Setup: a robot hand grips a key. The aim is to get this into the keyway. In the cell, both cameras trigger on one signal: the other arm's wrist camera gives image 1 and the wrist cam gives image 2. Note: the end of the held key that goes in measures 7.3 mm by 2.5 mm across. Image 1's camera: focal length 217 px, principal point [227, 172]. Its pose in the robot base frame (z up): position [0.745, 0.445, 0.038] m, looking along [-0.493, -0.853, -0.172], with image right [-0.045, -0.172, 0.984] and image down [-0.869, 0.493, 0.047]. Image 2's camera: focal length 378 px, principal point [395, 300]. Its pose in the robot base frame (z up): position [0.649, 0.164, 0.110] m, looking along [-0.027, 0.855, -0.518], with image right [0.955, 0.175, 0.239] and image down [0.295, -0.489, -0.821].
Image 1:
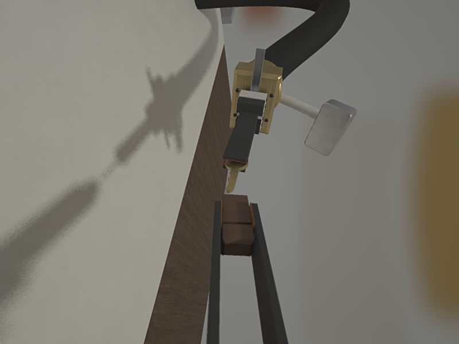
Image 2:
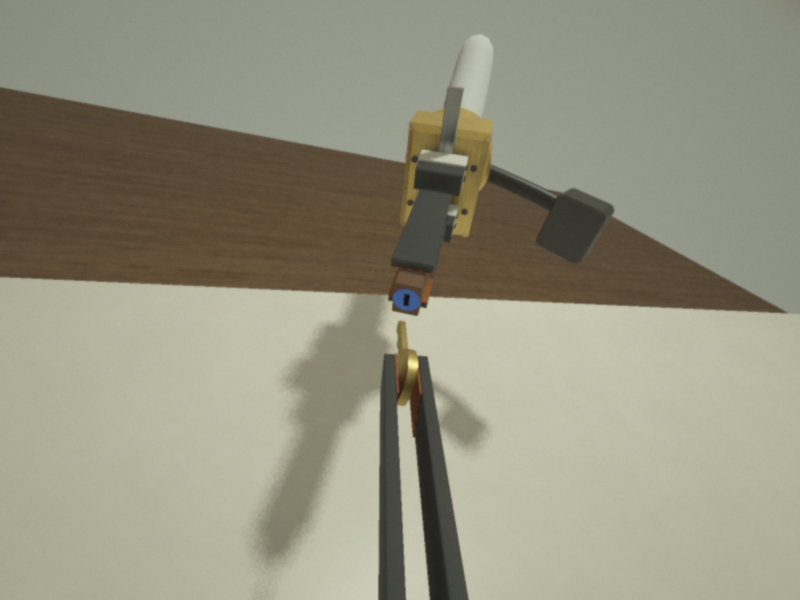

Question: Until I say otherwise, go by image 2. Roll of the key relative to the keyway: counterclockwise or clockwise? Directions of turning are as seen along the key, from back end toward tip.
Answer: Clockwise
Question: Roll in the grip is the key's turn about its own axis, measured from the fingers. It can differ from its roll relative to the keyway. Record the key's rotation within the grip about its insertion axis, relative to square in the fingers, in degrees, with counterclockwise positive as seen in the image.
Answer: -12°
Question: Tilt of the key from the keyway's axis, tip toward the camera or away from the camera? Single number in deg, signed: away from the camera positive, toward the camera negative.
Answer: 14
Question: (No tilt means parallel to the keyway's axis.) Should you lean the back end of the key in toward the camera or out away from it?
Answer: away
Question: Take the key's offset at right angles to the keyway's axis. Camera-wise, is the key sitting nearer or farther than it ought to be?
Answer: farther
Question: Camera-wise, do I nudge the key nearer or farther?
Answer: nearer
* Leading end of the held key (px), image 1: [228, 191]
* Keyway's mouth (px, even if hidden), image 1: [233, 202]
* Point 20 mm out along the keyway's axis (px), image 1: [232, 186]
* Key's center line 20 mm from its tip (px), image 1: [233, 174]
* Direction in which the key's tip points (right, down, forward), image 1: [-0.22, 0.65, -0.73]
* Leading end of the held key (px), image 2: [400, 323]
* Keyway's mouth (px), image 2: [406, 300]
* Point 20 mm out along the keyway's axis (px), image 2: [397, 328]
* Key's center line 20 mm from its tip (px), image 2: [402, 349]
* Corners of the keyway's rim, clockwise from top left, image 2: [404, 293], [410, 294], [408, 306], [402, 305]
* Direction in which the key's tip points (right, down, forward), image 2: [-0.03, -0.49, 0.87]
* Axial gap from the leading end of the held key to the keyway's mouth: 12.7 mm
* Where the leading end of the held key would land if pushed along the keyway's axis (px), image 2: [405, 306]
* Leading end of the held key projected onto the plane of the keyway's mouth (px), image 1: [228, 201]
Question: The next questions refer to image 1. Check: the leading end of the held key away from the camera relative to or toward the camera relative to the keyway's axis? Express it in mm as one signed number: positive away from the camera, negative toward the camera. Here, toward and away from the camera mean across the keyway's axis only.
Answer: -0.5
